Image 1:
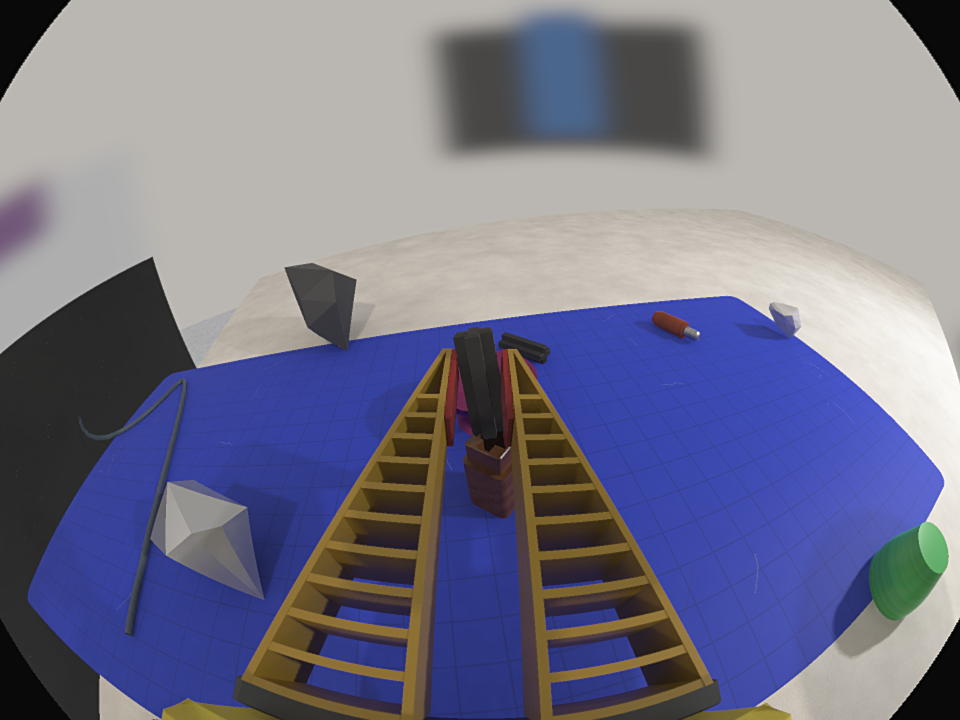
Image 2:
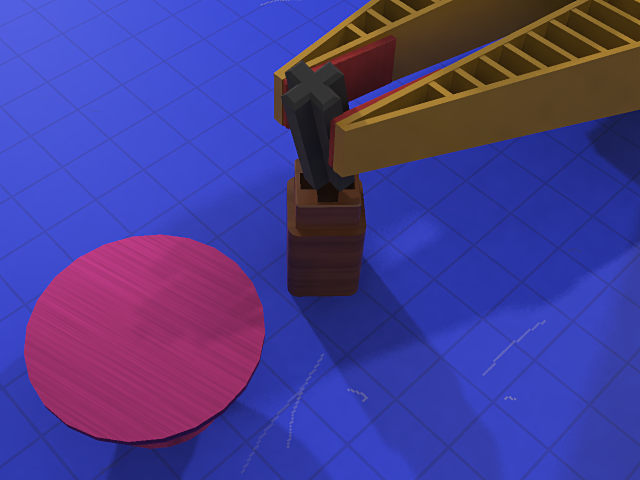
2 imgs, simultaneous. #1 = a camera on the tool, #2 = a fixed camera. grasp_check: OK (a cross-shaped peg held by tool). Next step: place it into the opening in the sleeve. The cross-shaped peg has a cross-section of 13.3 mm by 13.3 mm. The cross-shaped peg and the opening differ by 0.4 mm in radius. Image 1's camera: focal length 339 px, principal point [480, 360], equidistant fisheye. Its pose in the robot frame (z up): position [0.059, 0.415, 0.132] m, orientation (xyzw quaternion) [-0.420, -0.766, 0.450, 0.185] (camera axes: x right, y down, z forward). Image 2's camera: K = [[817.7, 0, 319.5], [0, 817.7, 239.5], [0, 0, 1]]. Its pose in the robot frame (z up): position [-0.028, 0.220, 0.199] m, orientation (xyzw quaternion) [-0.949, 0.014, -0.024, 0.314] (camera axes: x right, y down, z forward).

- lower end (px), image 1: [491, 431]
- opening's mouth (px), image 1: [493, 437]
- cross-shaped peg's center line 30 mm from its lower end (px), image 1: [476, 355]
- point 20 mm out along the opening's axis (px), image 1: [489, 397]
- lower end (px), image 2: [331, 170]
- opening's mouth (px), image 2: [327, 181]
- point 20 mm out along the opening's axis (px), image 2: [331, 126]
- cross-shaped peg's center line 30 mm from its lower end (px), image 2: [317, 106]
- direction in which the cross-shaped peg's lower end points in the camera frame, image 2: [0.12, 0.40, 0.91]
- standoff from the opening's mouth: 4 mm
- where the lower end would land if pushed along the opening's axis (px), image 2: [330, 181]
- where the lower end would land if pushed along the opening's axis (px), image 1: [491, 438]
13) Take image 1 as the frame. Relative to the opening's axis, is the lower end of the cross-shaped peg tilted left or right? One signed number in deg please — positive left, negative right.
-4
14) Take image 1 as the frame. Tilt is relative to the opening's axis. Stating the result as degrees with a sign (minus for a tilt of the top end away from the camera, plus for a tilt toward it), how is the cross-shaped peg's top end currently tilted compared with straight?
-15°
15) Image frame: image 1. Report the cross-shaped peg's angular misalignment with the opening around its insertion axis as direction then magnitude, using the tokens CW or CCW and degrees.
CCW 35
